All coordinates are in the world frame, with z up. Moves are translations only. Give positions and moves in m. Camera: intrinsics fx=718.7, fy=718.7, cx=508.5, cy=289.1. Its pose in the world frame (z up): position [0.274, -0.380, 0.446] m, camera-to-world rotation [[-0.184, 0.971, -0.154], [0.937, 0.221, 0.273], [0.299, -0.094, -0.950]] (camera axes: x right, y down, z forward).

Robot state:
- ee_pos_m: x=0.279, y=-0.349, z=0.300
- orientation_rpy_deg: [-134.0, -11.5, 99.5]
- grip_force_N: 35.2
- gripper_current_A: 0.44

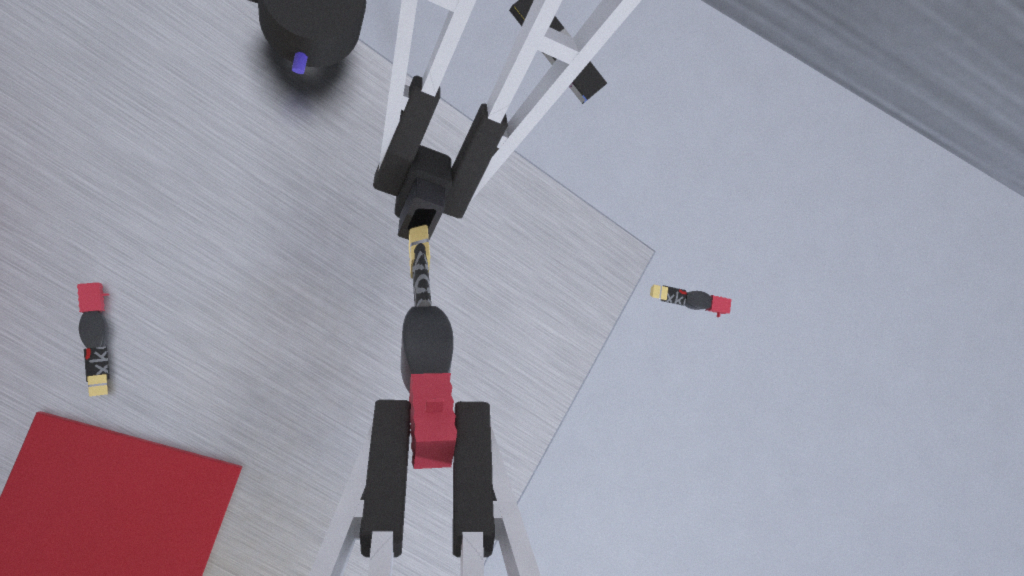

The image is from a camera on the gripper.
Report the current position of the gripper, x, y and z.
x=0.279, y=-0.349, z=0.300
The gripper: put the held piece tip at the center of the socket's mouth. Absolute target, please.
x=0.275, y=-0.349, z=0.303
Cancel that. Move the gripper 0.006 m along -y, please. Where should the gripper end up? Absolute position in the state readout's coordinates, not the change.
x=0.279, y=-0.355, z=0.300
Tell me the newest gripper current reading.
0.44 A
